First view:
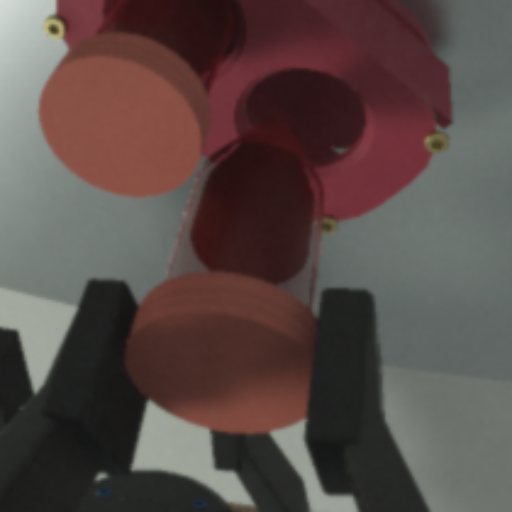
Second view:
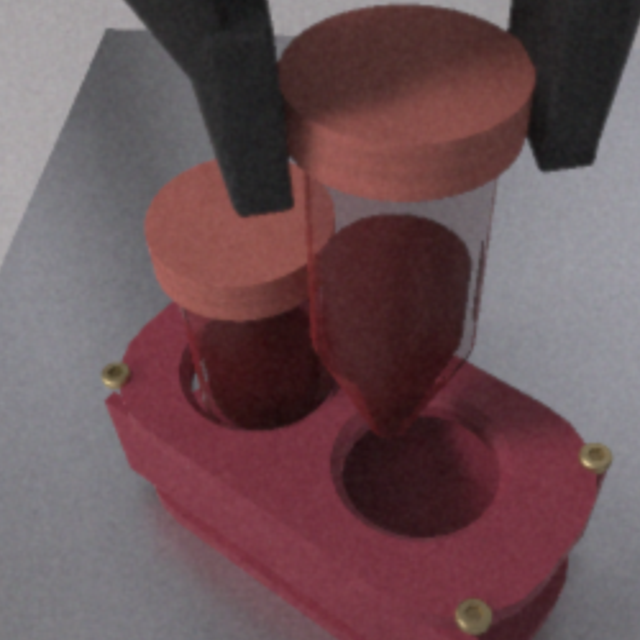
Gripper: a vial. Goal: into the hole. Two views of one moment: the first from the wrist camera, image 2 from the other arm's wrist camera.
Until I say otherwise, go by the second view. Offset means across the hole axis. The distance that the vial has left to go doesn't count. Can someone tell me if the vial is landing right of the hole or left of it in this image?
It's landing left of it.
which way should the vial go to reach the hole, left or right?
right
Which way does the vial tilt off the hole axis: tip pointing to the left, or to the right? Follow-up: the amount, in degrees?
1° left
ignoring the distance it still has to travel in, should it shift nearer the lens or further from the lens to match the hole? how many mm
nearer the lens, 3.2 mm
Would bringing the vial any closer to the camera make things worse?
No
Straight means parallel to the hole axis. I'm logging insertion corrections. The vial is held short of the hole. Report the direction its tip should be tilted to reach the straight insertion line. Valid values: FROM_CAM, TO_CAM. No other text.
FROM_CAM
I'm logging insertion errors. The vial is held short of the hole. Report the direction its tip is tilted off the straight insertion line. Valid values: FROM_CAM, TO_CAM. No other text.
TO_CAM
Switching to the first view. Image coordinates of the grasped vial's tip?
[274, 129]
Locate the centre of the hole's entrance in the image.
[303, 125]
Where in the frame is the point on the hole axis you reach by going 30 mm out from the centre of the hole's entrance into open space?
[286, 215]
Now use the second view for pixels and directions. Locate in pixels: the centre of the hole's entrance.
[420, 462]
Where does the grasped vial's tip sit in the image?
[388, 424]
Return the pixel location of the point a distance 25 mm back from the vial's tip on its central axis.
[393, 323]
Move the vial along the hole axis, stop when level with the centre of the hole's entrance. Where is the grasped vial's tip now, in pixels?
[388, 446]
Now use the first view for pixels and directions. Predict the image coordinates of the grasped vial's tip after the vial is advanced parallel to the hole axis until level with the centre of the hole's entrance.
[279, 110]
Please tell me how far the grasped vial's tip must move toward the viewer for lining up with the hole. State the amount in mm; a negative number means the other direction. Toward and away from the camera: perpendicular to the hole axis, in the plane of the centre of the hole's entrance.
-2.7
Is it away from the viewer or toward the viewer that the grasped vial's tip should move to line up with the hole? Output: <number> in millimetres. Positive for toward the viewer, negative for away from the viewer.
-2.7
